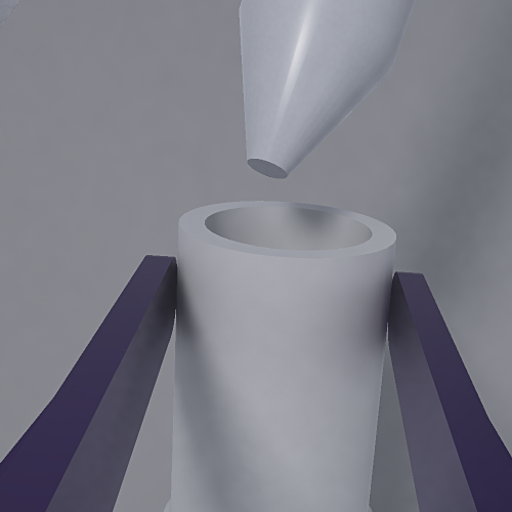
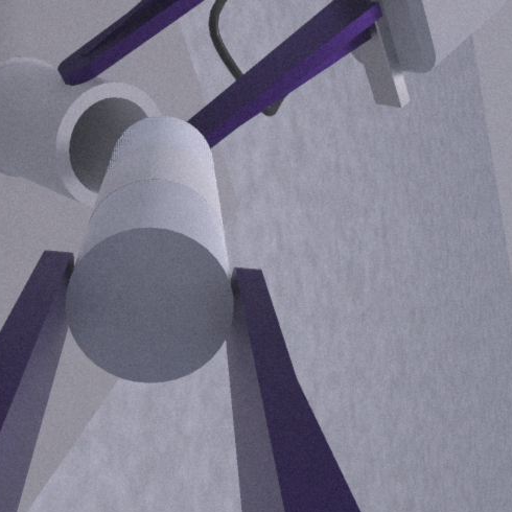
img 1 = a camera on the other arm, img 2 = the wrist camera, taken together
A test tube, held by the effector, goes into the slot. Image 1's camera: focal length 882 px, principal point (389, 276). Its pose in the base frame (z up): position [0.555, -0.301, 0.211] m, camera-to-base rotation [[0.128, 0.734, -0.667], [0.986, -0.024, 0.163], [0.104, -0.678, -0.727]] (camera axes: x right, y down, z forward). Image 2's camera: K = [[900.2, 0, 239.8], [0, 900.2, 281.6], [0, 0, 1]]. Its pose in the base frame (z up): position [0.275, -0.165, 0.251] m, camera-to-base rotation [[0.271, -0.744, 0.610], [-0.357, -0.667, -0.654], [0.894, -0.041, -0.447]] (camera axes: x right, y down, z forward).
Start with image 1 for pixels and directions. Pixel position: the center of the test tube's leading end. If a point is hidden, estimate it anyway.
(267, 168)

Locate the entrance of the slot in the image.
(289, 226)

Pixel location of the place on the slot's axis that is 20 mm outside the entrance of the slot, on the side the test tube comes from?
(297, 106)

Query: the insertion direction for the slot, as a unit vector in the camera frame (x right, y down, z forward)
[-0.10, 0.95, 0.30]

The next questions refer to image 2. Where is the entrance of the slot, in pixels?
(113, 147)

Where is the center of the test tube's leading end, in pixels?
(164, 147)

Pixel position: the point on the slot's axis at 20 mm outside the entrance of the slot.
(152, 160)

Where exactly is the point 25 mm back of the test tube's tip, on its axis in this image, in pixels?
(162, 168)

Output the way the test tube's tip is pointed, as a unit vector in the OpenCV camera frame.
[-0.06, -0.35, 0.94]

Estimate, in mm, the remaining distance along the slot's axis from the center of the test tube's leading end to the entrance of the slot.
11 mm

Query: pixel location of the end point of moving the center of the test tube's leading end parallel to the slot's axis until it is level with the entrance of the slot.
(142, 141)

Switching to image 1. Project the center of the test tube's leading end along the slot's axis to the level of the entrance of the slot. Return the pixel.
(263, 239)

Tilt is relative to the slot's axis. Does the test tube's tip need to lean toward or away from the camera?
It needs to lean away from the camera.

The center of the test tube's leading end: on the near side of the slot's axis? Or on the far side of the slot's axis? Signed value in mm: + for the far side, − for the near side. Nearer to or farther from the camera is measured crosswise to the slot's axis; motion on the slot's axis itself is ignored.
-9

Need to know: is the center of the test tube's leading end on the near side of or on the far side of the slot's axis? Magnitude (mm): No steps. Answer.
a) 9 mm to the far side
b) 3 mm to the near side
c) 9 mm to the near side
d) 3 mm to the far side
c

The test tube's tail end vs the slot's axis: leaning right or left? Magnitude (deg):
Right, 16 deg

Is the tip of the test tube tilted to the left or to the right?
The tip is tilted to the left.

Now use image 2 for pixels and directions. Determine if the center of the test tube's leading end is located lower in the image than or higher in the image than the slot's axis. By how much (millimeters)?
Higher, 4 mm

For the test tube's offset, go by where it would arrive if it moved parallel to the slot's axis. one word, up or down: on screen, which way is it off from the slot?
up
